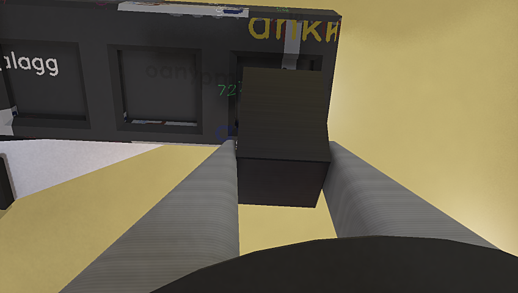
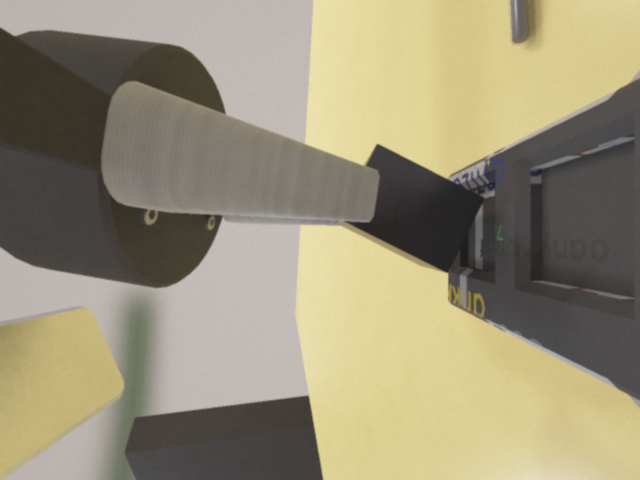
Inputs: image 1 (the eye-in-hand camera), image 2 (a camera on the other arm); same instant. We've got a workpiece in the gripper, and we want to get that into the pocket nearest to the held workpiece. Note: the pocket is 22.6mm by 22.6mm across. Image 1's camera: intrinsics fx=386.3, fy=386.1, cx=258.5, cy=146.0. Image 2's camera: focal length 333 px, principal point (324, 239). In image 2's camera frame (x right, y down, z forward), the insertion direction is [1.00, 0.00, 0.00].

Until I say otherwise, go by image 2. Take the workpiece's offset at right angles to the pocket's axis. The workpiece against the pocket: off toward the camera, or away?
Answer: away

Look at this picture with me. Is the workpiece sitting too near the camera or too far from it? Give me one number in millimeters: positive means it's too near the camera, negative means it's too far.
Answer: -1 mm
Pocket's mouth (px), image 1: (273, 97)

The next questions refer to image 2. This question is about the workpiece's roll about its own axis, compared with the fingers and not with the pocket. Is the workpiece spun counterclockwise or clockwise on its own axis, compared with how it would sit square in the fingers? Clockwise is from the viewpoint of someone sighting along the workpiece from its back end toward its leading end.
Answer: Counterclockwise

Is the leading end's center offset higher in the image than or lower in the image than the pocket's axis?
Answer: Lower

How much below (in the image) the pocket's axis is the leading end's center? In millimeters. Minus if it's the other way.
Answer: 2
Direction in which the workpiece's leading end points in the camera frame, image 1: [0.03, -0.79, 0.61]
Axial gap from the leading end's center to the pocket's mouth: 5 mm
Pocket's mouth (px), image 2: (469, 228)
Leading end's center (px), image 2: (450, 236)

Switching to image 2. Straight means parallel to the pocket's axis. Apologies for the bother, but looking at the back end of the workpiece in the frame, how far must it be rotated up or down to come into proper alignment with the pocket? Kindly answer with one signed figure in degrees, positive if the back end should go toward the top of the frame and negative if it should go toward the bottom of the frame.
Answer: -27°

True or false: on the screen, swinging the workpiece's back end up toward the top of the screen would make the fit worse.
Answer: True
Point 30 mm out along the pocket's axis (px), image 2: (359, 228)
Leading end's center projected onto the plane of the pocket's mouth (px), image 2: (467, 236)
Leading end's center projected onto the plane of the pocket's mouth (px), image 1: (278, 91)
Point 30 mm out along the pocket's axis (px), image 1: (277, 139)
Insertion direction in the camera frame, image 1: [0.00, -0.44, 0.90]

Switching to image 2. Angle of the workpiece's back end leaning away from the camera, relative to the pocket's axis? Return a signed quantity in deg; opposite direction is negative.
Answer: 0
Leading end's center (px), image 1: (279, 96)

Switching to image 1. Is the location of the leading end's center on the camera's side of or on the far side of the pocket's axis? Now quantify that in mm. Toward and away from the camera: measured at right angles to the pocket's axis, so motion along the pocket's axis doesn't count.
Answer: 2 mm to the camera's side

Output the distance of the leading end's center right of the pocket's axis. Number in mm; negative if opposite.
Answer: 2

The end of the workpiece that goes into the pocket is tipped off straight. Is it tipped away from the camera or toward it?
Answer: toward

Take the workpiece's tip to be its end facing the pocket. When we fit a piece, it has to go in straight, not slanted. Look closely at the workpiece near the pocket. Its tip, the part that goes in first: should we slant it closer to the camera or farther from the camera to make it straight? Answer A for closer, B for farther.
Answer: B
